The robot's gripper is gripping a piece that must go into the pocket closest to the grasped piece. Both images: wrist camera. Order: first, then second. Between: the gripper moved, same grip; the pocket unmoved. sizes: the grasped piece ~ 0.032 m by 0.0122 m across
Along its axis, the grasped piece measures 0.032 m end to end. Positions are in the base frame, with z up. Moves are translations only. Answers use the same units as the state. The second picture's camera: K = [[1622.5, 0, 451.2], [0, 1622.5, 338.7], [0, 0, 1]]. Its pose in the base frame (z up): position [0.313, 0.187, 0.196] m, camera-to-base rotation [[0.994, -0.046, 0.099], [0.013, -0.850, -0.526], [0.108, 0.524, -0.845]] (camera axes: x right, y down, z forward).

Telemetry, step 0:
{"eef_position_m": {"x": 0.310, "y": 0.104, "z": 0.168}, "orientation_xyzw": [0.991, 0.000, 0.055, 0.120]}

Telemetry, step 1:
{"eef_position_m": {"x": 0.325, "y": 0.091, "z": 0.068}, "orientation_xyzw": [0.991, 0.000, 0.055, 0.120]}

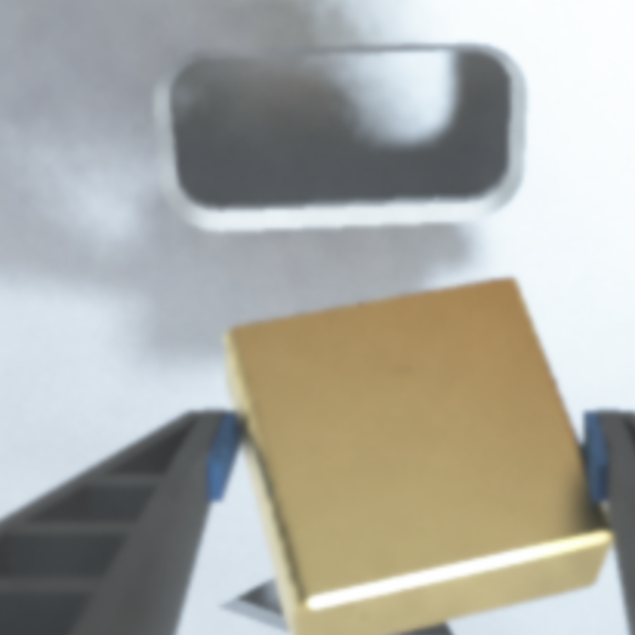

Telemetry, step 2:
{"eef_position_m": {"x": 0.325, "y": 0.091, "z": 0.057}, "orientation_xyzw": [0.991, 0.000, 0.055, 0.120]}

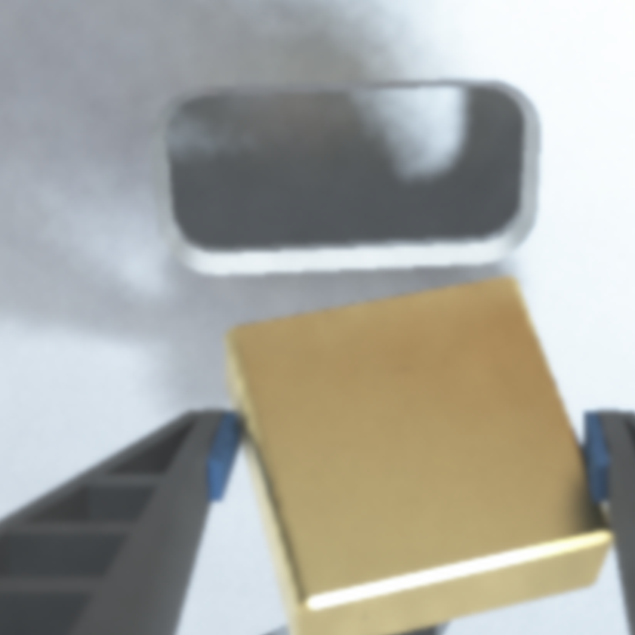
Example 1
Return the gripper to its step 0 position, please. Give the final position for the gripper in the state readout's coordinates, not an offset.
{"x": 0.310, "y": 0.104, "z": 0.168}

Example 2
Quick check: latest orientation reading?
[0.991, 0.000, 0.055, 0.120]

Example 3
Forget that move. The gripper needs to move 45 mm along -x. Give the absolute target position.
{"x": 0.280, "y": 0.091, "z": 0.057}
